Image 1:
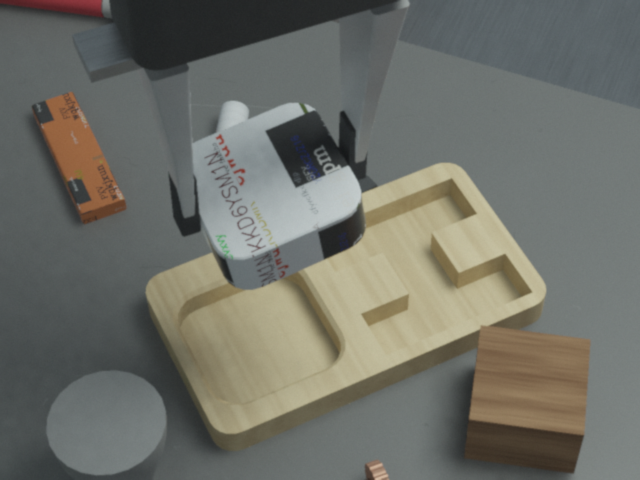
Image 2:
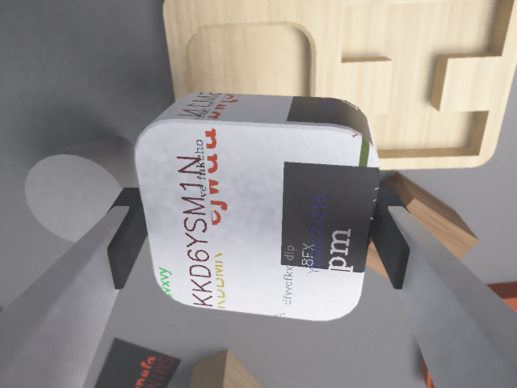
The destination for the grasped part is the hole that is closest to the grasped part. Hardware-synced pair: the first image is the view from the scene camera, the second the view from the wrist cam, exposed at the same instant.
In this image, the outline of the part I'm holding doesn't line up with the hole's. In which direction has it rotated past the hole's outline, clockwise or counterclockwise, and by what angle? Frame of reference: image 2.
Clockwise, 3°.

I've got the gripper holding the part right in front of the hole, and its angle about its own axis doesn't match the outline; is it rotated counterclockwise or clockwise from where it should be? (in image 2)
It's rotated 3° clockwise from where it should be.
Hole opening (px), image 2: [249, 93]
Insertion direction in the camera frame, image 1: [0.02, 0.60, 0.80]

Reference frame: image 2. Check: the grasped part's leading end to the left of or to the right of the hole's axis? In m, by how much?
0.0092 m right
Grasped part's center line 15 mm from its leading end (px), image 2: [257, 215]
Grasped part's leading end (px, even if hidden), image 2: [265, 189]
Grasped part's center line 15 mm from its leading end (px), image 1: [270, 190]
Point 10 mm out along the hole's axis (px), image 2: [248, 98]
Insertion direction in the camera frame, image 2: [0.03, -0.47, 0.88]

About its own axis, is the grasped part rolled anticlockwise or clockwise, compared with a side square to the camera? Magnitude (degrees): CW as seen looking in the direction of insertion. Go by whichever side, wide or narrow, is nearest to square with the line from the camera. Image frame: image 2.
14 deg anticlockwise
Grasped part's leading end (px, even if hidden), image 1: [276, 211]
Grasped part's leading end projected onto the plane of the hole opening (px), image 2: [268, 108]

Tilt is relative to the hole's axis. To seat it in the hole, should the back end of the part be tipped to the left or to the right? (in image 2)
right

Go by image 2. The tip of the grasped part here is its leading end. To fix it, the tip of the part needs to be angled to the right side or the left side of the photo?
It needs to be angled to the left side.

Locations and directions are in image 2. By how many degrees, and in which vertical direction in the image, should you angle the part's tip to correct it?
2° down

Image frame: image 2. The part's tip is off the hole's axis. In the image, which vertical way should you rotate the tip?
Down

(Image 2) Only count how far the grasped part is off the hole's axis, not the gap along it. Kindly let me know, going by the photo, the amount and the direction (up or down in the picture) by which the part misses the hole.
Down, 7.7 mm
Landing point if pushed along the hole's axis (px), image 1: [284, 335]
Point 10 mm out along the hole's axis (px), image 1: [257, 316]
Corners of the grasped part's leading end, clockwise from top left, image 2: [164, 92], [374, 101], [350, 271], [184, 254]
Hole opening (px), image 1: [258, 329]

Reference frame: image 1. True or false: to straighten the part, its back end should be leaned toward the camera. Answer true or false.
false

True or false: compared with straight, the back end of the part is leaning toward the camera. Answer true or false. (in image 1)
true
